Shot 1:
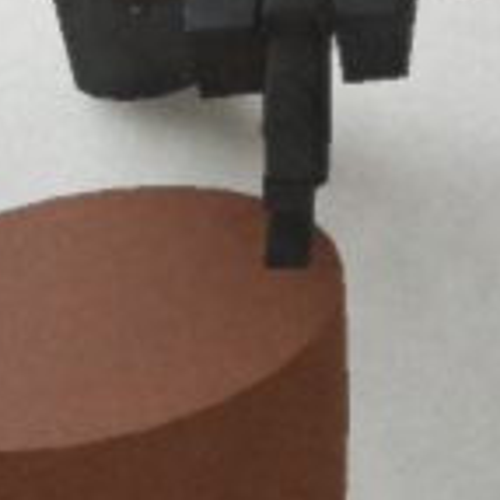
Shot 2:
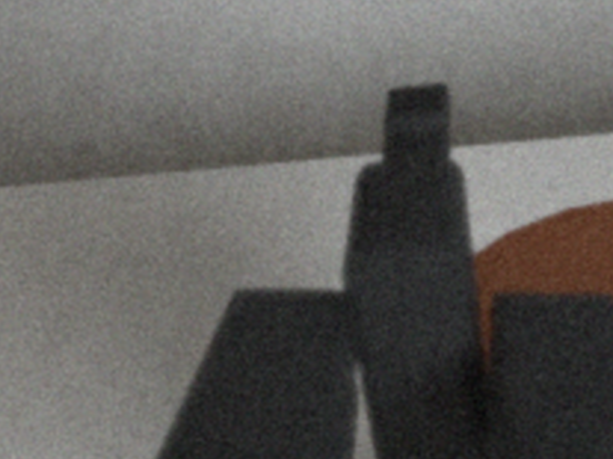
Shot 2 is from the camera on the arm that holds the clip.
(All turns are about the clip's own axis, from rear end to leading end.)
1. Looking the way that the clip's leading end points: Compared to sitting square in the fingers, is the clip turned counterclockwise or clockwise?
Counterclockwise
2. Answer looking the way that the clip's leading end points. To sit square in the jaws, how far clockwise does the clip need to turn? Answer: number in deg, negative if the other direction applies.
7
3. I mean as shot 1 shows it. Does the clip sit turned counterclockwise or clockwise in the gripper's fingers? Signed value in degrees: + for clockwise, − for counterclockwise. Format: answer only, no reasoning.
7
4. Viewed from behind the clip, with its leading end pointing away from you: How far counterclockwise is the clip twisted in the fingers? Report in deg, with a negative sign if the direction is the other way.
7
